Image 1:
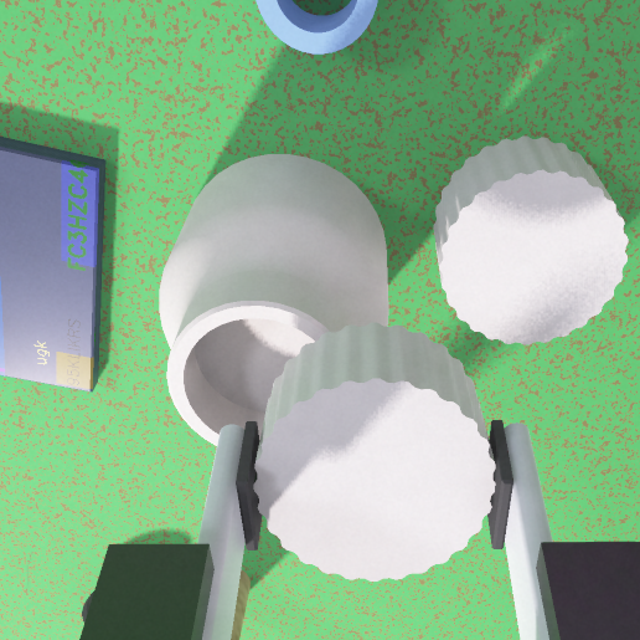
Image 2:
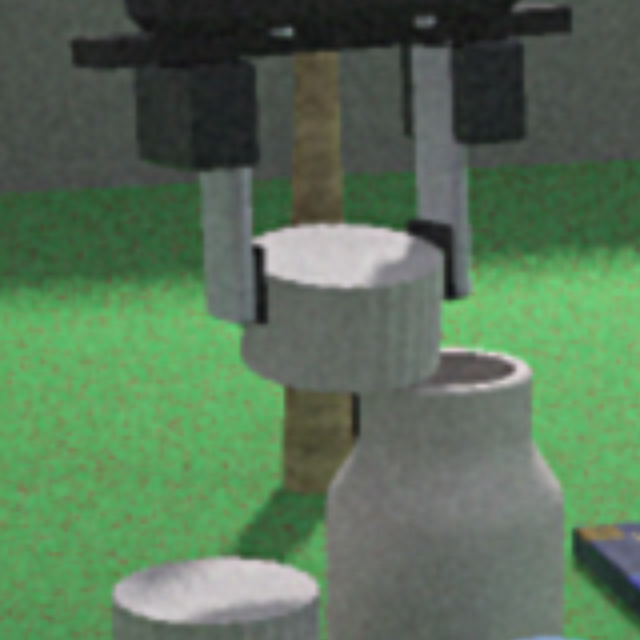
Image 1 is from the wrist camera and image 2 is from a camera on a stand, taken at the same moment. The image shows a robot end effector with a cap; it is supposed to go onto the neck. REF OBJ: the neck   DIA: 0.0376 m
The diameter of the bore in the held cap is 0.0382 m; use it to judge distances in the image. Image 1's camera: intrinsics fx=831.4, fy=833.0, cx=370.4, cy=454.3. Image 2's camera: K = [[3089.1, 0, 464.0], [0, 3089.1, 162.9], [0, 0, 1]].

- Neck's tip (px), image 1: (260, 386)
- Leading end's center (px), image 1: (373, 422)
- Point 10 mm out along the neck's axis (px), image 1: (255, 415)
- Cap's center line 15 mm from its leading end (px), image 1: (374, 462)
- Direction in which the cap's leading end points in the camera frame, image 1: [-0.01, -0.52, 0.85]
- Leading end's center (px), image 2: (340, 358)
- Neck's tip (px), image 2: (445, 368)
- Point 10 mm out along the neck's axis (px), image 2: (446, 323)
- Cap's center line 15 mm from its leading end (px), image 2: (342, 292)
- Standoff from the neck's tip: 3.5 mm
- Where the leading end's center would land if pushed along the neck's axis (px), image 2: (340, 374)
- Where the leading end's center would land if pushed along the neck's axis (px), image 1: (373, 412)
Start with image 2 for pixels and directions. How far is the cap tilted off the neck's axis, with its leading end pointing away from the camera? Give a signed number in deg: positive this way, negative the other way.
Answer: 6
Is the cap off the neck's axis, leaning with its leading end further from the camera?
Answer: Yes
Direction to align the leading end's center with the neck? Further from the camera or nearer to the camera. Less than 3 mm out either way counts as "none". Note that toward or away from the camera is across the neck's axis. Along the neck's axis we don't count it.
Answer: Further
